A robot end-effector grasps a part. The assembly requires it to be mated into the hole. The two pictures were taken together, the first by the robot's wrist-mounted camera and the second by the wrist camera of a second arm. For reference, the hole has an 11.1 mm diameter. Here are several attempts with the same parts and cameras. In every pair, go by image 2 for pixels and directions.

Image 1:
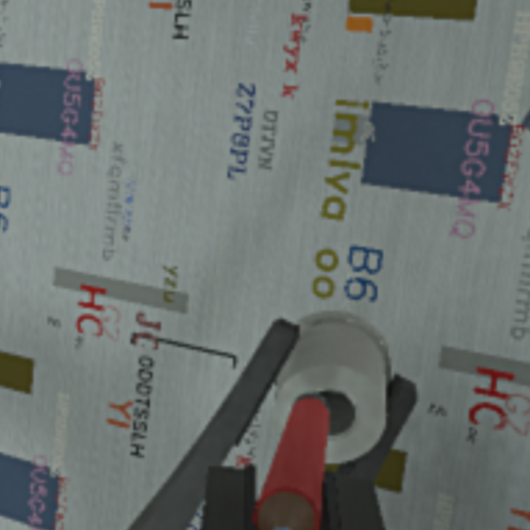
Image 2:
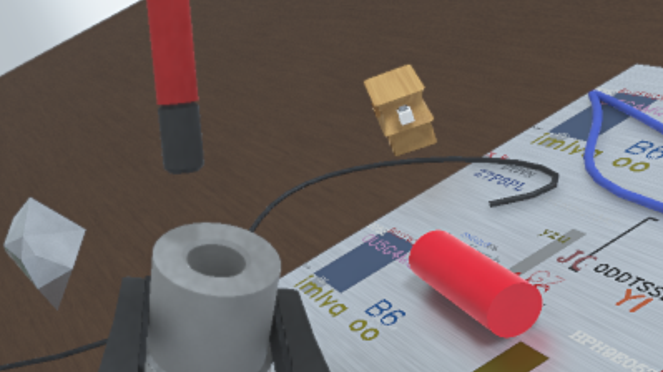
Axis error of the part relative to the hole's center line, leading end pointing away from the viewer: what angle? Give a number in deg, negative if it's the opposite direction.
-19
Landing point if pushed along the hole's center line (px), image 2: (178, 236)
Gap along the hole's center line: 14.5 mm

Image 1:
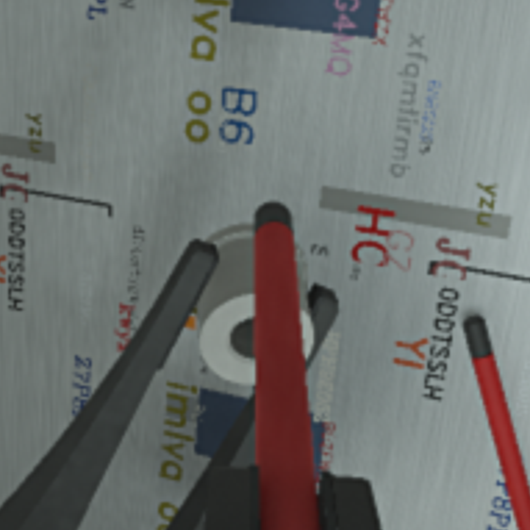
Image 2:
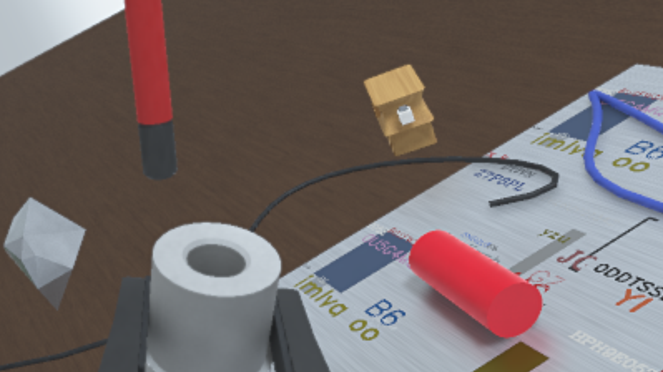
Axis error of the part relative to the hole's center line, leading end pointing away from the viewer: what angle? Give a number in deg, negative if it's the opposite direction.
-8
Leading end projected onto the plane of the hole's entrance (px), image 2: (160, 179)
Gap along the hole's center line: 1.0 mm

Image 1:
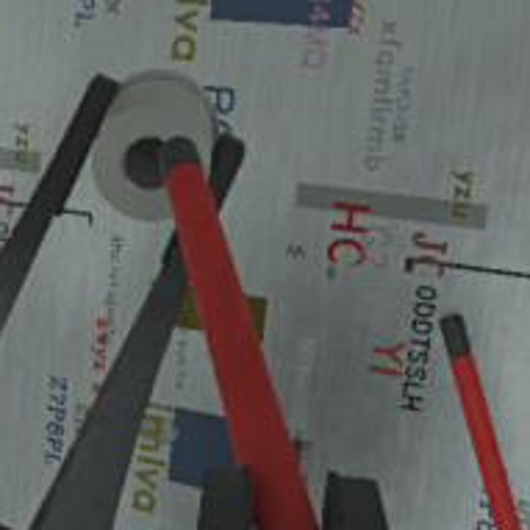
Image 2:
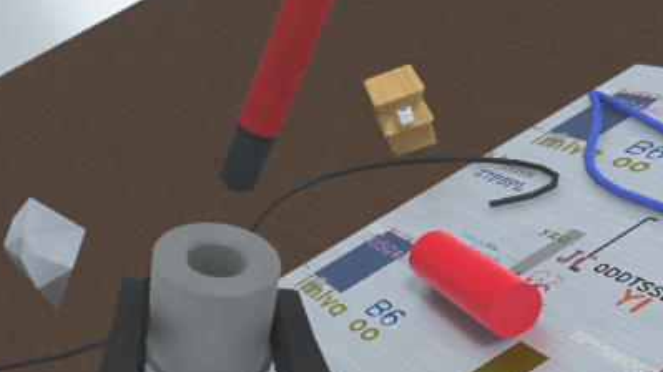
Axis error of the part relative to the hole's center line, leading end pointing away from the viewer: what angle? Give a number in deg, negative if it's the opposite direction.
2
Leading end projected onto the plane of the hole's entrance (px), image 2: (229, 234)
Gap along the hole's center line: 11.4 mm

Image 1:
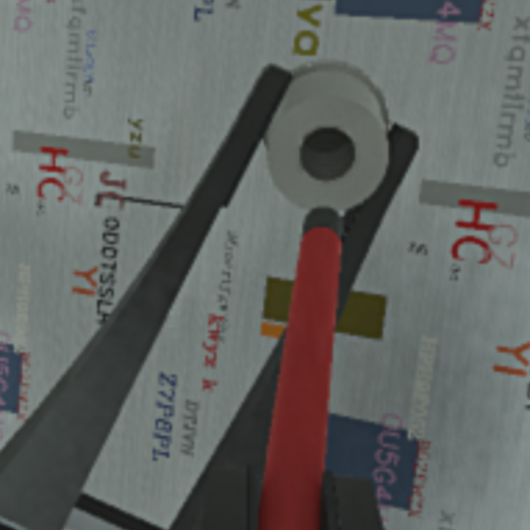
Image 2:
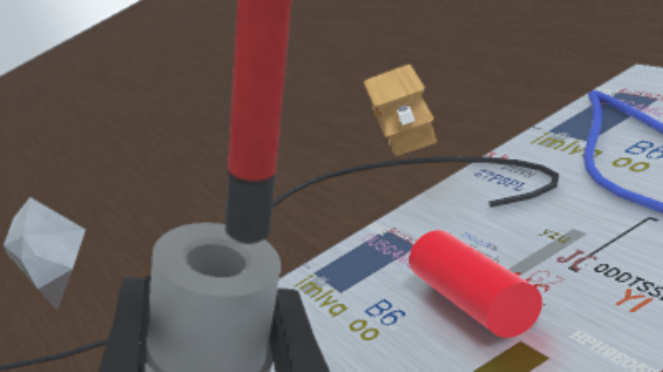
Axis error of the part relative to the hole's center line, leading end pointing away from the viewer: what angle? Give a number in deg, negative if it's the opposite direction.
2
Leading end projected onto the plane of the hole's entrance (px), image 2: (239, 288)
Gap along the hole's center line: 11.4 mm

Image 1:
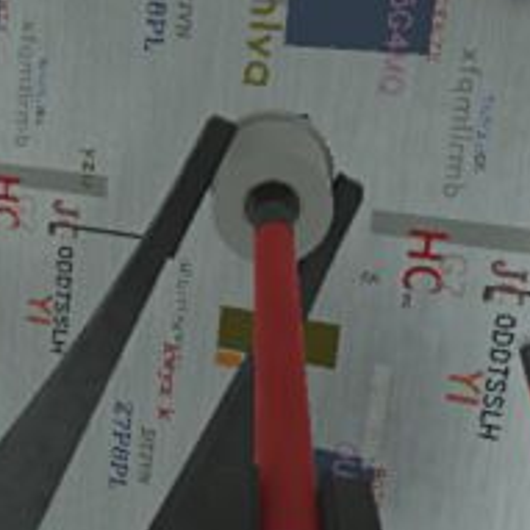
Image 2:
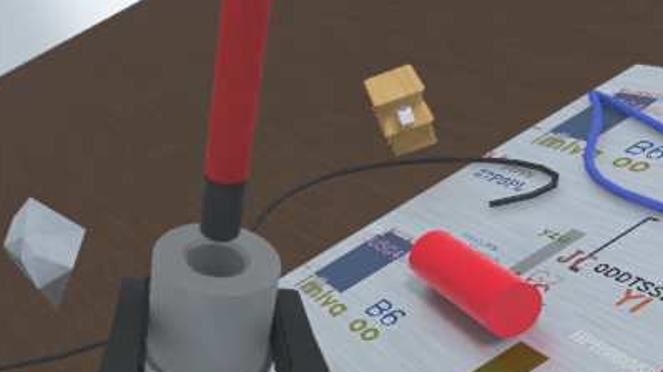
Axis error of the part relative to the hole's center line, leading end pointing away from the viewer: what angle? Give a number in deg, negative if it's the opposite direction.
0
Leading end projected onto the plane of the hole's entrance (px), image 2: (216, 257)
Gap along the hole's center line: 5.1 mm

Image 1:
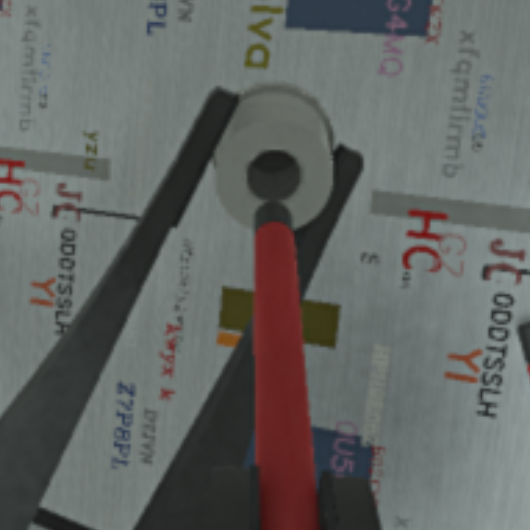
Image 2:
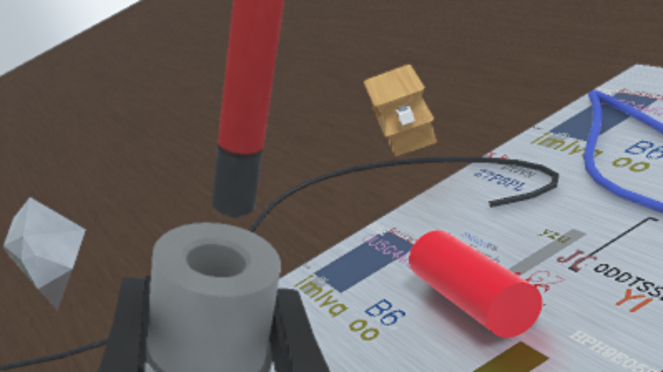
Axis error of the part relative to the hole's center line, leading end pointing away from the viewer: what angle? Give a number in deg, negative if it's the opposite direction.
0
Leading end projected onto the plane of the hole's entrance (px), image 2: (224, 269)
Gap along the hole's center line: 12.9 mm
